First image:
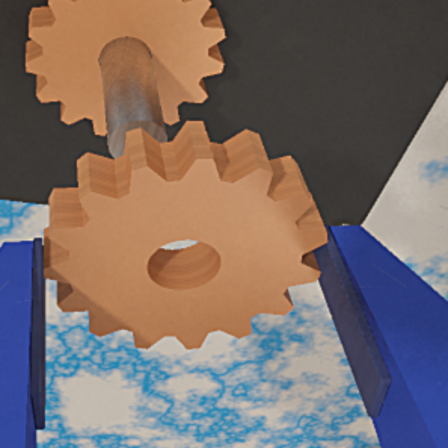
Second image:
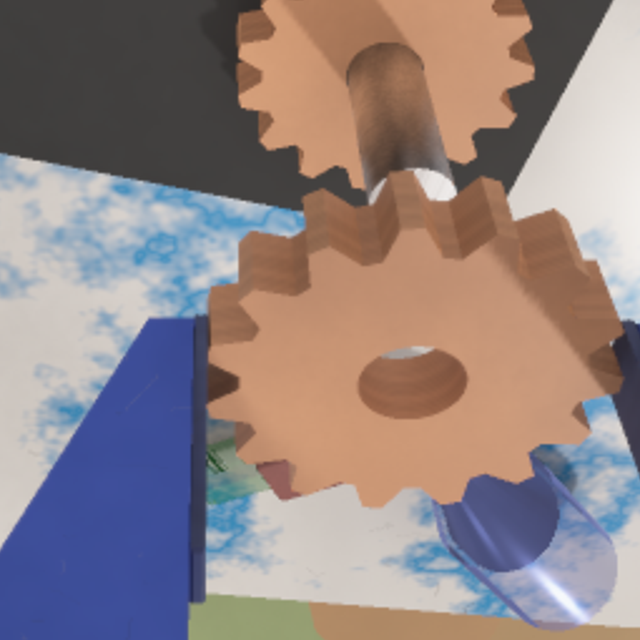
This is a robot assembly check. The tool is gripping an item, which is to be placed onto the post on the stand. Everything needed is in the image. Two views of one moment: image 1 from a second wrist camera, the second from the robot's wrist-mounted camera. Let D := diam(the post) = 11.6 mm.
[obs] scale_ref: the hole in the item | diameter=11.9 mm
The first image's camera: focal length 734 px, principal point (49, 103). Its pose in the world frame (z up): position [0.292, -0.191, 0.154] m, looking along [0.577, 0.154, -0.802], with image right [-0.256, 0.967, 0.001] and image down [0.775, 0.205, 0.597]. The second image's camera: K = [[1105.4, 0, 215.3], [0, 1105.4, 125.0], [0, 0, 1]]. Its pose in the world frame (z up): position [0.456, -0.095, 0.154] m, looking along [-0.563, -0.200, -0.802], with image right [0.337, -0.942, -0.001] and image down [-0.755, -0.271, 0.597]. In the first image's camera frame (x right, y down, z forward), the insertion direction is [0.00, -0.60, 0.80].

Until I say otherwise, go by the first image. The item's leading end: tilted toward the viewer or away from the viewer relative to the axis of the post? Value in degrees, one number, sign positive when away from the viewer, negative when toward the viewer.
0
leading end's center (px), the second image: (401, 323)
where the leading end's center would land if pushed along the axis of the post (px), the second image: (379, 200)
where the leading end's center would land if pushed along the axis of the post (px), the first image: (160, 143)
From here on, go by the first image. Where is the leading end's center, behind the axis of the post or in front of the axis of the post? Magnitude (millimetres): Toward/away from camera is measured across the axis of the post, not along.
1.0 mm behind
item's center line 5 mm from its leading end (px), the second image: (407, 357)
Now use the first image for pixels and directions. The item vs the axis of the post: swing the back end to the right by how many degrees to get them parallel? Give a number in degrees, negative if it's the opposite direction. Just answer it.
0
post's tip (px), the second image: (412, 203)
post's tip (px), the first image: (137, 143)
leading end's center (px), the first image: (176, 225)
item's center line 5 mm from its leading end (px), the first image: (180, 247)
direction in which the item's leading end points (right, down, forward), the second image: [0.00, -0.60, 0.80]
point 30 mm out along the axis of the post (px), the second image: (451, 383)
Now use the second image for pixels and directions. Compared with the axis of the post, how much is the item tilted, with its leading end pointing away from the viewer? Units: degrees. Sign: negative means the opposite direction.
0
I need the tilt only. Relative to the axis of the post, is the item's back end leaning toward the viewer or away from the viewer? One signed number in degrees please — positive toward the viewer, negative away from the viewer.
0
